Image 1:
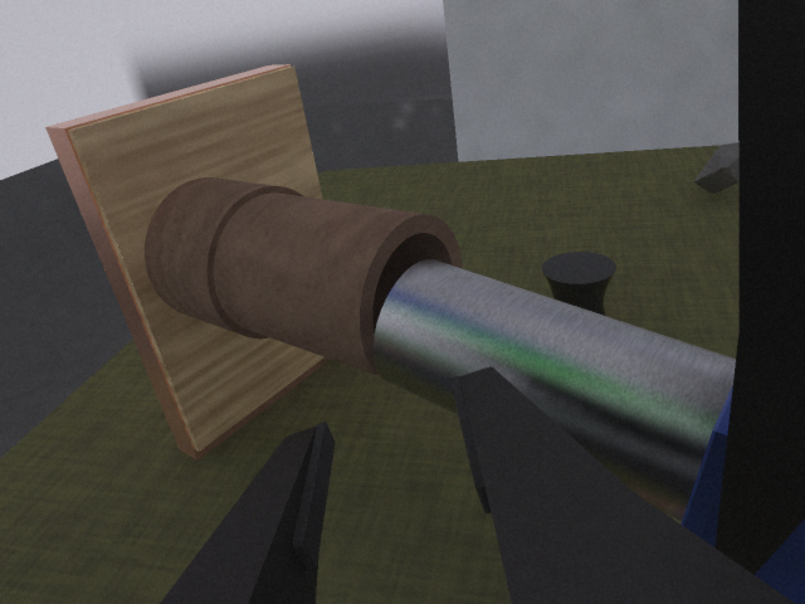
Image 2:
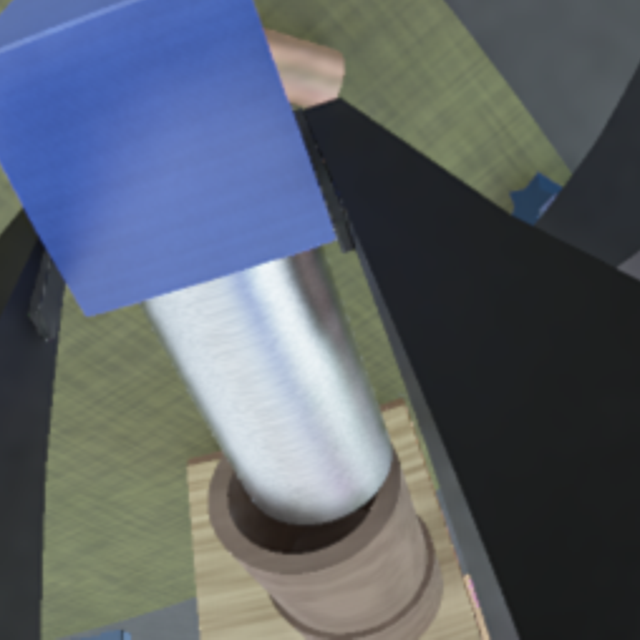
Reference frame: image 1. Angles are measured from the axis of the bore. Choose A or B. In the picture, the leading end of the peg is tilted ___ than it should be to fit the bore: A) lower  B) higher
B
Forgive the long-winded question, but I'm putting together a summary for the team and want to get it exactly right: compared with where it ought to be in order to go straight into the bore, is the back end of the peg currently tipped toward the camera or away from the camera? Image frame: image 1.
Away
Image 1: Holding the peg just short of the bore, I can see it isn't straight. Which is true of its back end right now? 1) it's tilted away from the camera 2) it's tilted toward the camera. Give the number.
1
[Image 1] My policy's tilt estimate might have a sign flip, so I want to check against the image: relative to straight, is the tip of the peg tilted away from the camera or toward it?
The tip is tilted toward the camera.
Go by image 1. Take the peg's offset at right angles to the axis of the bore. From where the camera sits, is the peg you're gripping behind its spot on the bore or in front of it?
In front
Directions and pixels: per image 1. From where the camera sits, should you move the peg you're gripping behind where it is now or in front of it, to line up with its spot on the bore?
Behind
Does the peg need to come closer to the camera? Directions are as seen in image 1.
No.
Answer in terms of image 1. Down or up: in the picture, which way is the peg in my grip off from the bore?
down
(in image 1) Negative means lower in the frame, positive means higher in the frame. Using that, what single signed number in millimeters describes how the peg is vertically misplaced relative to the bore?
-5.5 mm
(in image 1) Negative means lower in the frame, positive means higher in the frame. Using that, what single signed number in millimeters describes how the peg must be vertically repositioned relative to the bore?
+5.5 mm
